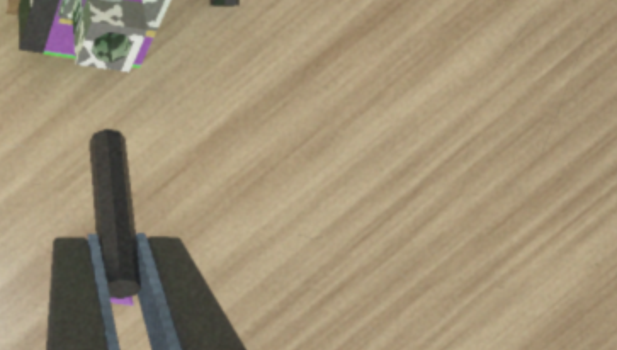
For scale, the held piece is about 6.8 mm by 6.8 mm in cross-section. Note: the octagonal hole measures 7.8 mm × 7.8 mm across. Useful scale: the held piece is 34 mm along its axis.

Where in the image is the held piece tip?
[107, 140]
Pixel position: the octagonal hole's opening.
[111, 47]
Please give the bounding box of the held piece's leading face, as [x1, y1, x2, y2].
[89, 128, 124, 150]
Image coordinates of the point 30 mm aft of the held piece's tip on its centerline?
[119, 271]
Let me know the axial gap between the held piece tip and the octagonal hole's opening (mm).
16 mm
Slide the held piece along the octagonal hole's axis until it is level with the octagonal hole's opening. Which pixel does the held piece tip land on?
[100, 82]
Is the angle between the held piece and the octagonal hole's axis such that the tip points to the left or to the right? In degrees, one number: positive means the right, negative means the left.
1
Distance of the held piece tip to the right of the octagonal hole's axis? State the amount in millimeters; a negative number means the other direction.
-3
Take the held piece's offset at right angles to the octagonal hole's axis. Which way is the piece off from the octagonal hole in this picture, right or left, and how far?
Left, 3 mm
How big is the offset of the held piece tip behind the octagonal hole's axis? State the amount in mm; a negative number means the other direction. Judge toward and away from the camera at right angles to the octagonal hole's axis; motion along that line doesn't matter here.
9
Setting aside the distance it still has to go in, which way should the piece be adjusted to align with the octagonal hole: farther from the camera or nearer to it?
Nearer
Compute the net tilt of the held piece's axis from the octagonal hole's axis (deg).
2°
